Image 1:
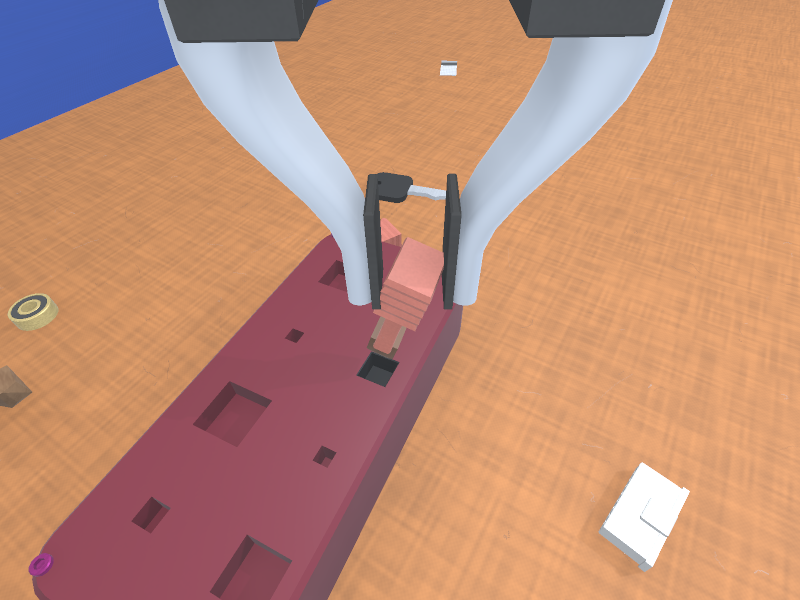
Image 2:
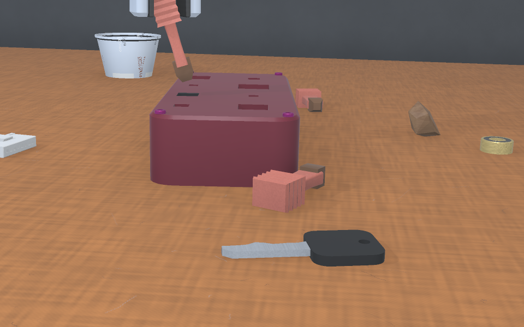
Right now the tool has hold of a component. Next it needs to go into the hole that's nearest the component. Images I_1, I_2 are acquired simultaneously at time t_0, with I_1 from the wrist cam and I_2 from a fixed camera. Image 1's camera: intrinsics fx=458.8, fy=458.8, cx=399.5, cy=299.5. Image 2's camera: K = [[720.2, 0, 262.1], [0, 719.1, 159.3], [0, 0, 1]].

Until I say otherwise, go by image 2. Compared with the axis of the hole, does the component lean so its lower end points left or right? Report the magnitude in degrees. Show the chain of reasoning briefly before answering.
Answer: Lower end at [187, 80]
30 mm back along its center line: [168, 20]
If it were straight, that would be at [187, 18]
The difference has a component of 18.4 px left
At about 2.1 px/mm, that's 18.4 / 2.1 = 8.8 mm
Its back end leans asin(8.8 / 30) = 17° that way, so its lower end points right
Answer: 17 deg right

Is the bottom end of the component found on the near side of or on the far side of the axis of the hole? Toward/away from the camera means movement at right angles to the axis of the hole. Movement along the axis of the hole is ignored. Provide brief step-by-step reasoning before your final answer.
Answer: Image 2: lower end at [187, 80], hole at [188, 94]
Image 1: lower end at [381, 348], hole at [378, 368]
Let g be the gap along the axis, d the offset away from image 2's camera, and s the offset to the right in image 2
s ≈ -0.5 mm
In image 2 it looks 6.8 mm out along the axis: 0.99 g + 0.15 d = 6.8
In image 1 it looks 6.2 mm out along the axis: 0.57 g - 0.74 d + 0.37 s = 6.2
Solving: g = 7.3 mm, d = -3.0 mm
Answer: near side

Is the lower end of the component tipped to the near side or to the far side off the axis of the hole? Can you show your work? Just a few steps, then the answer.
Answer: If it were straight, the component would be seen about 82° from end-on
It's seen about 85° from end-on
Its back end leans 85 - 82 = 3° to the far side, so its lower end points to the near side
Answer: near side

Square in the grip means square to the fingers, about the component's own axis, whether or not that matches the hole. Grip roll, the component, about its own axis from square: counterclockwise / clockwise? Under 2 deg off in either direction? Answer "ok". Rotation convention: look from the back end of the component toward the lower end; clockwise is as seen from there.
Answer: clockwise
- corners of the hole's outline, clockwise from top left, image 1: [371, 352], [398, 362], [384, 386], [357, 374]
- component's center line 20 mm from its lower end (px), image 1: [396, 315]
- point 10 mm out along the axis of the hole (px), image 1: [376, 350]
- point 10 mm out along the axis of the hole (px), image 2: [188, 74]
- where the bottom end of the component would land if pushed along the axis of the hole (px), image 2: [187, 95]
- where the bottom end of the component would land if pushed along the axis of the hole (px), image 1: [382, 361]

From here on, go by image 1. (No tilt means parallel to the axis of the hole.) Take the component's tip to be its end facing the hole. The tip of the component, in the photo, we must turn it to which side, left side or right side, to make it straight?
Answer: right

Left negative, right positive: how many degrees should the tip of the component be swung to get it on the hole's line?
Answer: 14°
